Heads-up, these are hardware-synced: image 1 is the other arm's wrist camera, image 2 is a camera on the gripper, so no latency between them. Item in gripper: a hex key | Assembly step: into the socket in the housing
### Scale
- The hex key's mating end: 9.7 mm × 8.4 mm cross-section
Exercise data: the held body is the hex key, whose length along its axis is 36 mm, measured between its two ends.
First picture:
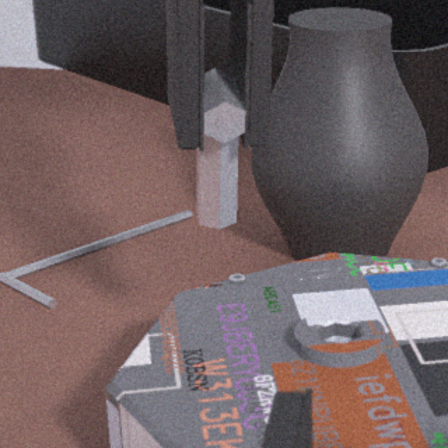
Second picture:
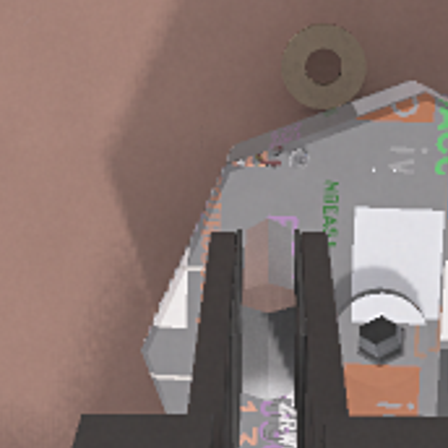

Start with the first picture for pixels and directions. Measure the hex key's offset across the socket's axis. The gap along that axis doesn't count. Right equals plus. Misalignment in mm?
-26.7 mm
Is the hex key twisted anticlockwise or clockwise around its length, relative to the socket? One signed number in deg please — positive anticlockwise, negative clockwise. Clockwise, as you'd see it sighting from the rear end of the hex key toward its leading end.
2
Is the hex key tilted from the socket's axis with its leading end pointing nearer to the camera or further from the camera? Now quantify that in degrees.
further, 11°
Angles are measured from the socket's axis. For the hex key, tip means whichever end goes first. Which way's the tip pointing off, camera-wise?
Away from the camera.
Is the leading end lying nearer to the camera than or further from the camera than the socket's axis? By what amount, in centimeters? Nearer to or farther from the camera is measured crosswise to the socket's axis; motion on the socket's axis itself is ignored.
further, 2.14 cm
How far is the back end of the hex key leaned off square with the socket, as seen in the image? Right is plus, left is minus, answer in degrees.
3°
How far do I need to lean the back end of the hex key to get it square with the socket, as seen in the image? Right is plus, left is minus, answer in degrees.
-3°
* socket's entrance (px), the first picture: (339, 331)
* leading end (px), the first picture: (216, 219)
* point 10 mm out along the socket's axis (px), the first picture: (339, 289)
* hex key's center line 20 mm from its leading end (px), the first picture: (217, 142)
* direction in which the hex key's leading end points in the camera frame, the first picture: [-0.09, 0.83, 0.56]
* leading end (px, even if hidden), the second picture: (268, 240)
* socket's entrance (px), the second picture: (380, 340)
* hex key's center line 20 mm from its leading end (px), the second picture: (268, 292)
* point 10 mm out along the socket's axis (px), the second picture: (385, 358)
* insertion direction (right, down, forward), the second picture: [0.03, -0.12, 0.99]
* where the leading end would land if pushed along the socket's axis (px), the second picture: (270, 217)
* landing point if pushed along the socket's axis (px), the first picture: (219, 291)
